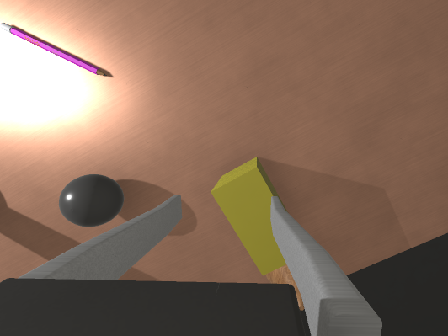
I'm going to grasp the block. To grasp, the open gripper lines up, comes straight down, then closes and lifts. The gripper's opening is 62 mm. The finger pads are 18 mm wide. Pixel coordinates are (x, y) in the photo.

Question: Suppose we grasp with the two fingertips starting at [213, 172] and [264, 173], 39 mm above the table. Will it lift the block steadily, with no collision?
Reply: No
